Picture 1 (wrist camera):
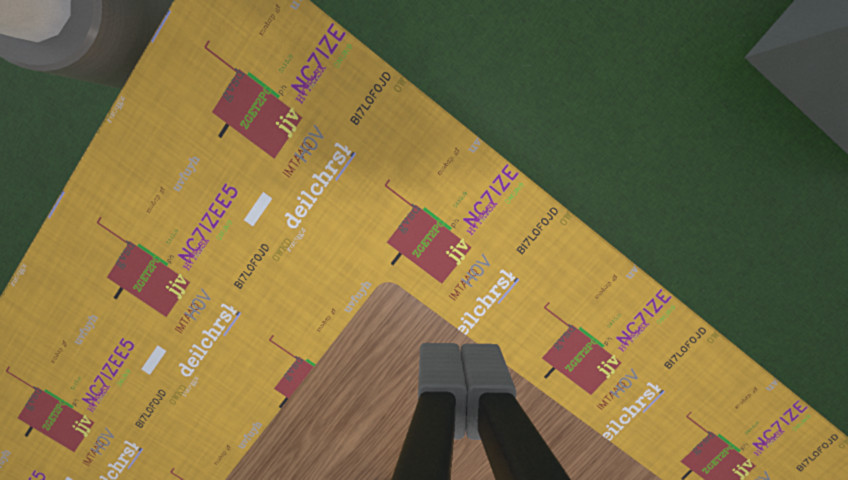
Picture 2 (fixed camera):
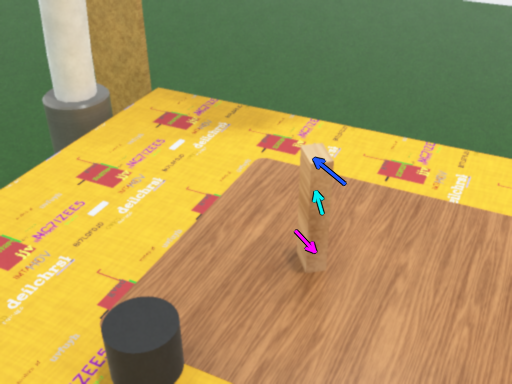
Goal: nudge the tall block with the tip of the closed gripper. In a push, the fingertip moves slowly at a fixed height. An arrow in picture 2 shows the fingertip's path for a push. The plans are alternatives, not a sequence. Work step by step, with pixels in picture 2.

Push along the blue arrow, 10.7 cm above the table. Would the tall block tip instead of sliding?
Center of mass: (313, 210)
Path: (344, 183) to (314, 159)
The push is 10.7 cm up, and the edge of the base is 1.6 cm past the center of mass.
Tipping takes table friction over about 0.1, and most tables have more.
Answer: Yes

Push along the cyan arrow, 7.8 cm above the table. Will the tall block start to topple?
Center of mass: (313, 210)
Path: (322, 213) to (316, 192)
The push is 7.8 cm up, and the edge of the base is 1.5 cm past the center of mass.
Tipping takes table friction over about 0.2, and most tables have more.
Answer: Yes.
